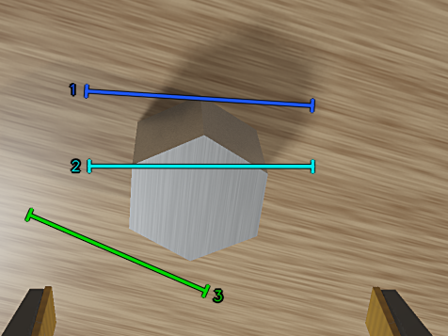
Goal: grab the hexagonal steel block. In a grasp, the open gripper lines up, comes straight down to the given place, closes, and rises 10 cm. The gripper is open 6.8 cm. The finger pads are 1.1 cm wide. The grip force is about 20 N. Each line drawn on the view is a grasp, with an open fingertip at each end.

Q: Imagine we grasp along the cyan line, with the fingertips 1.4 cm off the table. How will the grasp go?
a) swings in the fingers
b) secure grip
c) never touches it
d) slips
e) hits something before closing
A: b
